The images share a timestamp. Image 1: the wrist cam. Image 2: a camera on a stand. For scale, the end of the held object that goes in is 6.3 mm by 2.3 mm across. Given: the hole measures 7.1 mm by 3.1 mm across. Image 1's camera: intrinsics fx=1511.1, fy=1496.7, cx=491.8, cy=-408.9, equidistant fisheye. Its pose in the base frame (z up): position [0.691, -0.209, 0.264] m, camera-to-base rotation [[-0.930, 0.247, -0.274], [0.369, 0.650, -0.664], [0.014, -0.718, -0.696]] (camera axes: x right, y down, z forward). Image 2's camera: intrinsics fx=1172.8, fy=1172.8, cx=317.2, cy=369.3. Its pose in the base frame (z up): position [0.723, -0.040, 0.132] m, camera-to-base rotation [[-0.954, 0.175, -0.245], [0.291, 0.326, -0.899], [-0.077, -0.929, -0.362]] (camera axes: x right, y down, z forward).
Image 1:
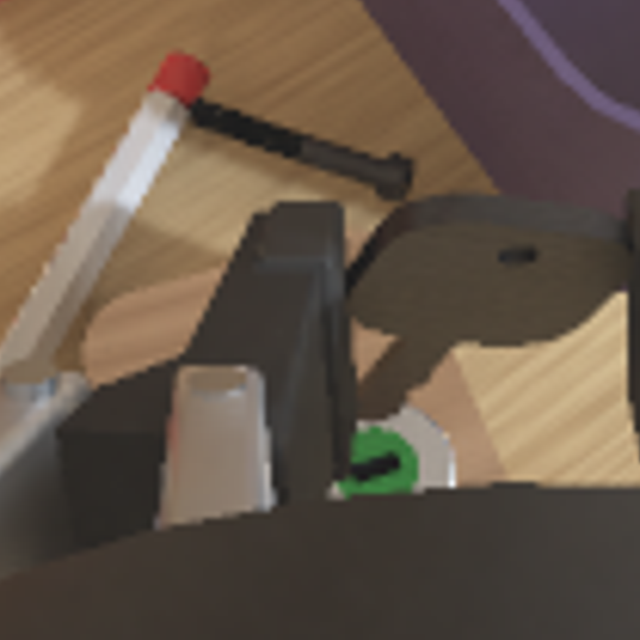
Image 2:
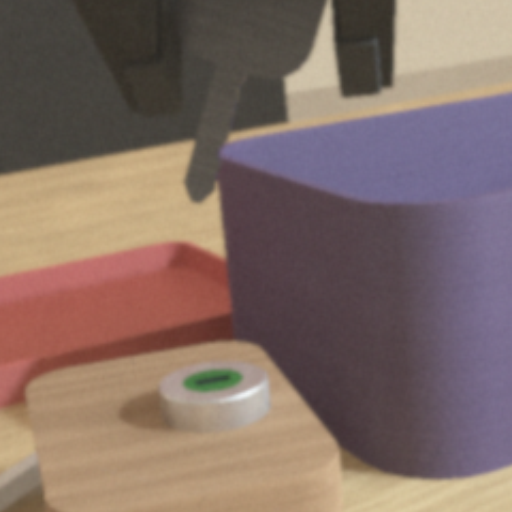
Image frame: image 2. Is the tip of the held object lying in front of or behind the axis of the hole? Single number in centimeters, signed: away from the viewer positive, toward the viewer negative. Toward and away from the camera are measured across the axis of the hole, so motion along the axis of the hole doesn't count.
-0.13
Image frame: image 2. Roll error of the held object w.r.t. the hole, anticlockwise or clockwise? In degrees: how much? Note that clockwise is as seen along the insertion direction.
Unclear from this view: probably between 46° clockwise and 16° clockwise. A closer look or another angle would help.
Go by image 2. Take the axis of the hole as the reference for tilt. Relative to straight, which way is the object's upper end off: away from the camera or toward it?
Its upper end is off away from the camera.
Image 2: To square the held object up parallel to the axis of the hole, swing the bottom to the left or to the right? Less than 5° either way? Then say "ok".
right
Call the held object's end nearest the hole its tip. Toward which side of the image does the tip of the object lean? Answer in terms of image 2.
Left
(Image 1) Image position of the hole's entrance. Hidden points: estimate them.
(375, 467)
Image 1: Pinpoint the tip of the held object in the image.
(367, 413)
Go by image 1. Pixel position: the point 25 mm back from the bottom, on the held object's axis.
(440, 330)
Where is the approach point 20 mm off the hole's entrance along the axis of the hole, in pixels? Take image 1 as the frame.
(367, 436)
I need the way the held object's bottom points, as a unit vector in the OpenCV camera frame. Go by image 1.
[-0.37, 0.76, 0.53]
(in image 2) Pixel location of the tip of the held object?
(196, 202)
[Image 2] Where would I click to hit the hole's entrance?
(212, 380)
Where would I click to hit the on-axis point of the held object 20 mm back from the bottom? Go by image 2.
(225, 98)
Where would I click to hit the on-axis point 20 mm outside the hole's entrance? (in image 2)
(201, 285)
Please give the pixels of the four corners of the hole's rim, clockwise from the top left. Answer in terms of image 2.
(193, 380), (228, 374), (231, 379), (197, 386)
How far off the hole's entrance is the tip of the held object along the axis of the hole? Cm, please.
3.68 cm
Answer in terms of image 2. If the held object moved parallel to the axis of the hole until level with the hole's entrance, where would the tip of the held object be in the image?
(217, 382)
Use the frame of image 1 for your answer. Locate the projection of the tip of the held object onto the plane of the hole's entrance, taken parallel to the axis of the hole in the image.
(382, 475)
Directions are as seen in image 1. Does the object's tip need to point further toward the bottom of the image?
No
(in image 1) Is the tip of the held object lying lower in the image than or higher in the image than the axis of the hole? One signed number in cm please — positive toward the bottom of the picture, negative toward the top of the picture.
0.11
